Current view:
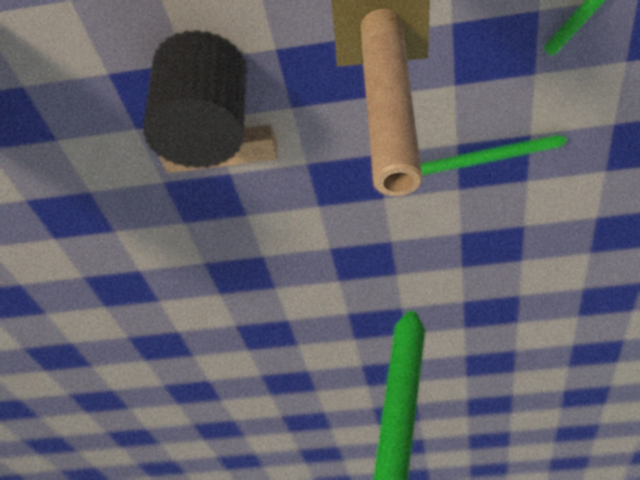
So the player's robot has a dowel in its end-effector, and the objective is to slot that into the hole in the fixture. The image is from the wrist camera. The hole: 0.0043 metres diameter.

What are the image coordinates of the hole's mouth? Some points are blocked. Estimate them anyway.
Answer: [398, 182]
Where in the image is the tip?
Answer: [412, 313]
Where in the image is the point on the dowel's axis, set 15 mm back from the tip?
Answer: [398, 418]
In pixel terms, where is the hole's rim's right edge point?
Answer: [413, 180]
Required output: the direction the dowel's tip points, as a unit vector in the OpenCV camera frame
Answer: [0.18, -0.81, 0.57]
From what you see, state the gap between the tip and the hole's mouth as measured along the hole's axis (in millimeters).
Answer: 20
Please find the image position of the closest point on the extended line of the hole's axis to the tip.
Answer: [410, 300]
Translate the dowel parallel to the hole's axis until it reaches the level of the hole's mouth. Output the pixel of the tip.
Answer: [399, 196]
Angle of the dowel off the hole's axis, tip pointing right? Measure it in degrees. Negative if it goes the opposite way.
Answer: 11.6
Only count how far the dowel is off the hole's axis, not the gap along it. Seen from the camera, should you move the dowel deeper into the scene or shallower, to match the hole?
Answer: Shallower
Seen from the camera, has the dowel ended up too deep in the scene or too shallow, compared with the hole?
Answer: Too deep
